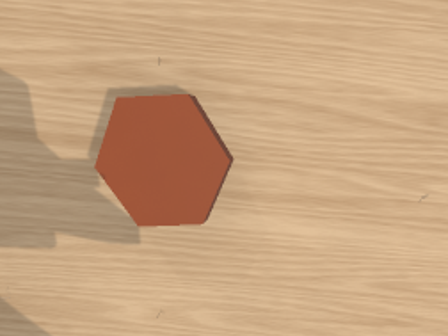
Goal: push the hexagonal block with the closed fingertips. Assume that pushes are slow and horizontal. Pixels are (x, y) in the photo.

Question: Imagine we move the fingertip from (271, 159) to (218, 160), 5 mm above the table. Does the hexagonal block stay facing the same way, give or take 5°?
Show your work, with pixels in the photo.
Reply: In the photo, it goes mostly left.
The center of mass is at (166, 163).
The push's line passes through the center of mass.
Pushing left, through the center of mass, slides it with almost no turn.
Answer: Yes
